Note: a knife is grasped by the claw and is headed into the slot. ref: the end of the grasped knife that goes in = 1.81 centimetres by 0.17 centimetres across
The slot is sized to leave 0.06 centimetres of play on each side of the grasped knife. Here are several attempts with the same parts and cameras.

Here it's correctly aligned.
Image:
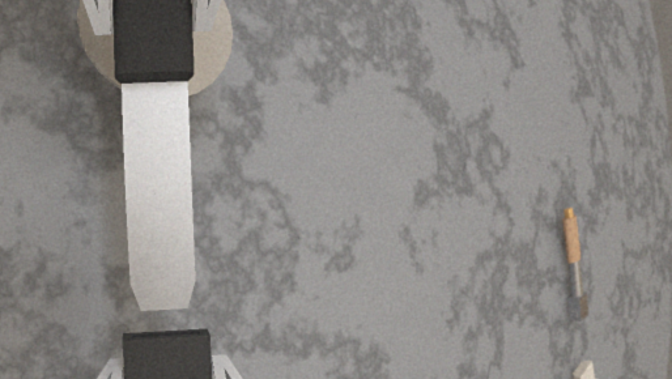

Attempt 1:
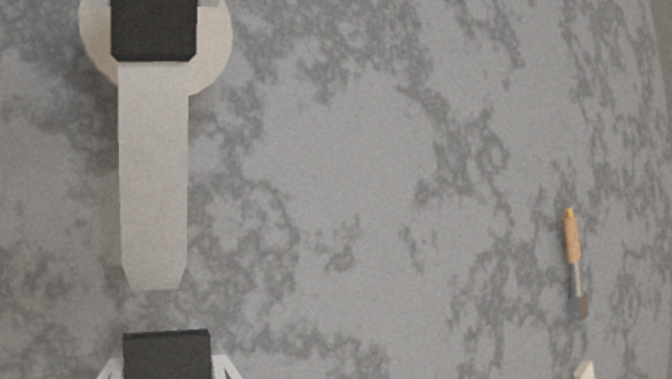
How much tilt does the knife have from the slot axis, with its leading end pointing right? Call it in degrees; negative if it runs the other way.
-1.9
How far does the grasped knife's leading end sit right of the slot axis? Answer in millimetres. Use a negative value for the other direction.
-2.4
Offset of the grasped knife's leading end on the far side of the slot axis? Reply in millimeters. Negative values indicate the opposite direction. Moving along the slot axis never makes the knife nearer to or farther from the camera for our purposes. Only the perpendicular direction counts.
3.7
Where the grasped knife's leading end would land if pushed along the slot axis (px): x=157, y=331

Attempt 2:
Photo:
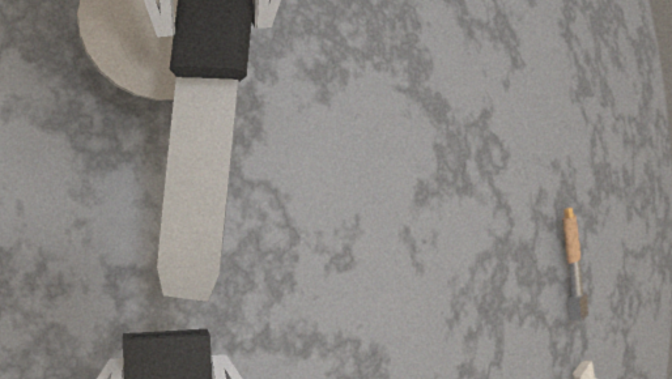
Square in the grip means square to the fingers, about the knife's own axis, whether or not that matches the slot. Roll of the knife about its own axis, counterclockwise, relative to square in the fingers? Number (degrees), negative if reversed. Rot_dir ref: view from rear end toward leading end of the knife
-18.7
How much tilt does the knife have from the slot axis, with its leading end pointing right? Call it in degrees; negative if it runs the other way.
-8.0
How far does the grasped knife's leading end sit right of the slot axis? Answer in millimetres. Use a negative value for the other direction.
6.2
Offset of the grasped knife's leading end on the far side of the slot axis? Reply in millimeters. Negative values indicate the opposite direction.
2.7
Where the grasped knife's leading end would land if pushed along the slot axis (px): x=187, y=331

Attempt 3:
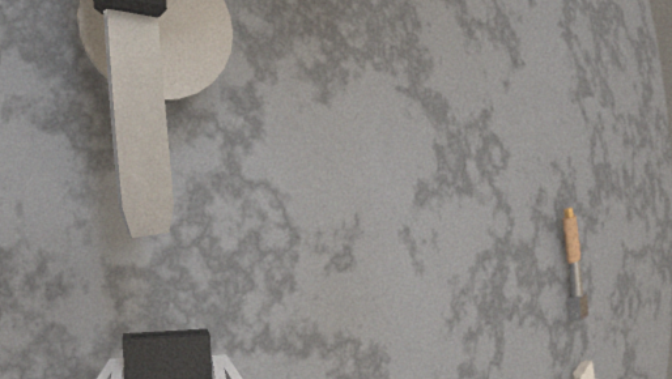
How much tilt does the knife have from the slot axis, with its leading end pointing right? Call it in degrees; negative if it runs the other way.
2.8
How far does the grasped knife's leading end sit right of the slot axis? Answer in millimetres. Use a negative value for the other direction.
-2.9
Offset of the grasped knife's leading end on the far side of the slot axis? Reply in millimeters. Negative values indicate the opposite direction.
-0.1
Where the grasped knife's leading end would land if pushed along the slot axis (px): x=155, y=335

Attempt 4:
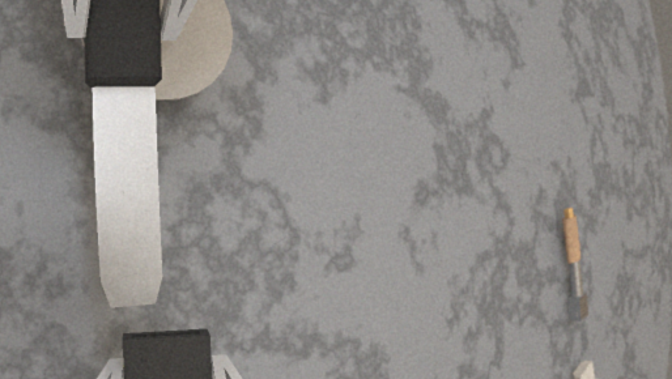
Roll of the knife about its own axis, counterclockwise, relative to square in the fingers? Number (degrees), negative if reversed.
-5.2
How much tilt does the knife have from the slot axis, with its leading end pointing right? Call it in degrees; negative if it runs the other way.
-0.1
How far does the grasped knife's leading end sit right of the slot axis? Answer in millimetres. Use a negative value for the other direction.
-8.9
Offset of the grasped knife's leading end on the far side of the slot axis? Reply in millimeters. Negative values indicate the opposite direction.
6.2
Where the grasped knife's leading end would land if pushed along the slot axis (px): x=134, y=330

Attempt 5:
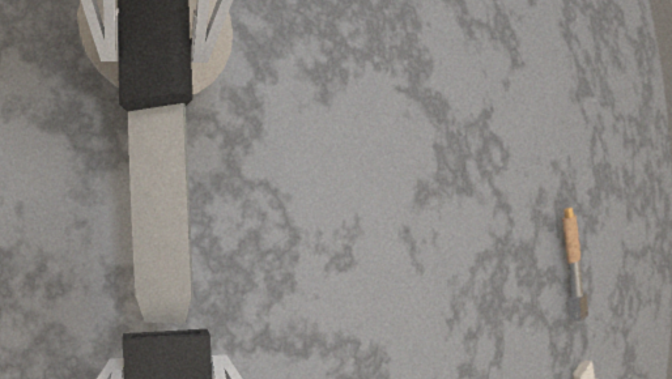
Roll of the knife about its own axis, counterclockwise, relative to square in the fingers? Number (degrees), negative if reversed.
-27.9
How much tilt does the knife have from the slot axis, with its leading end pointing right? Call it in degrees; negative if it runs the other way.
0.0
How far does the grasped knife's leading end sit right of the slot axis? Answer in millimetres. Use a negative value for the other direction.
0.1
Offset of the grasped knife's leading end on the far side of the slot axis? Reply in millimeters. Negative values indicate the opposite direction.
6.0
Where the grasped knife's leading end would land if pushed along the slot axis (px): x=165, y=329

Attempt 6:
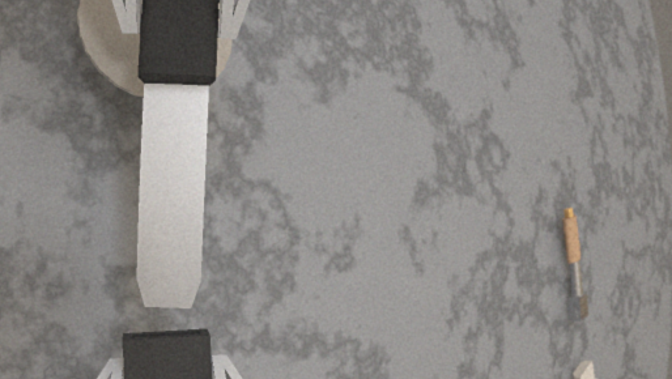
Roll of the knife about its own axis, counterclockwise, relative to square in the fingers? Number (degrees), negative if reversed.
3.6
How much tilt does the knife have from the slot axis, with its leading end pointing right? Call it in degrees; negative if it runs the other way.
-4.6
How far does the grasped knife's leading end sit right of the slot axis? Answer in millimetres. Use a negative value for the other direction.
1.1
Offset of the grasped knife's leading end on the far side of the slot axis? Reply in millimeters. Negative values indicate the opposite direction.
2.7
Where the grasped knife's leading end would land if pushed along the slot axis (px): x=169, y=331

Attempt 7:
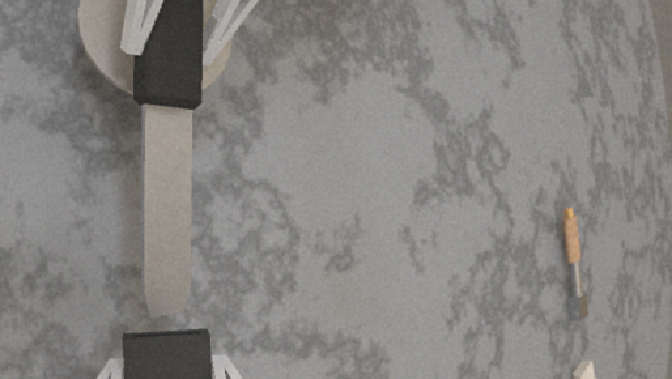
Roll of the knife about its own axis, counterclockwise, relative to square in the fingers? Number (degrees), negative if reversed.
0.0
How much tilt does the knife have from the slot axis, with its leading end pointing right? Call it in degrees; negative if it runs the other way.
-2.9
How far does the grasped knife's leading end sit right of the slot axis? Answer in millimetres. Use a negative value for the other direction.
0.6
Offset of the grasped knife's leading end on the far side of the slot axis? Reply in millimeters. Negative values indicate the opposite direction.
14.5
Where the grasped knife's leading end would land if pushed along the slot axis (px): x=167, y=322
